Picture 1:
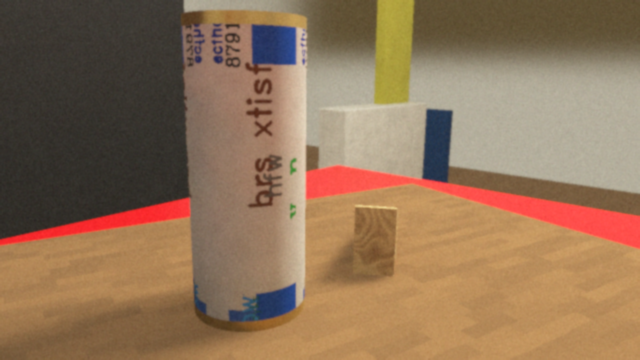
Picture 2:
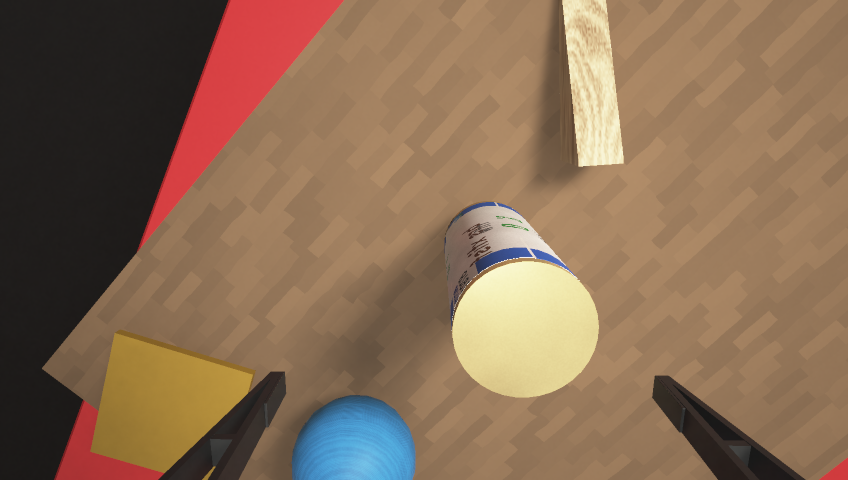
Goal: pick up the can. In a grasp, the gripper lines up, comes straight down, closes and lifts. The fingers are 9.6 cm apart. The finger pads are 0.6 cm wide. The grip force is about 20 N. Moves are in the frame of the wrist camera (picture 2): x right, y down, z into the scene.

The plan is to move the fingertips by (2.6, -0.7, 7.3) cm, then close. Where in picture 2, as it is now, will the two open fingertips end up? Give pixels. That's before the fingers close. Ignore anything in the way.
(399, 315) and (639, 317)

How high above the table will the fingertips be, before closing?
11.4 cm

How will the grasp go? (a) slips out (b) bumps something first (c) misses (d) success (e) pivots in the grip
d

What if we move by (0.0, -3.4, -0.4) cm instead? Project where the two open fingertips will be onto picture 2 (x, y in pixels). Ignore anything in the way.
(281, 251) and (660, 254)

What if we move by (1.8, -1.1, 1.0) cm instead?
(357, 335) and (700, 339)

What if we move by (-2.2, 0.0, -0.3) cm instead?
(196, 385) and (571, 389)

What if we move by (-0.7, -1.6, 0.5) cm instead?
(263, 319) and (617, 323)

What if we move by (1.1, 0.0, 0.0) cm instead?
(327, 382) and (694, 386)

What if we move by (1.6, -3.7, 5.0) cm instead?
(367, 241) and (636, 243)
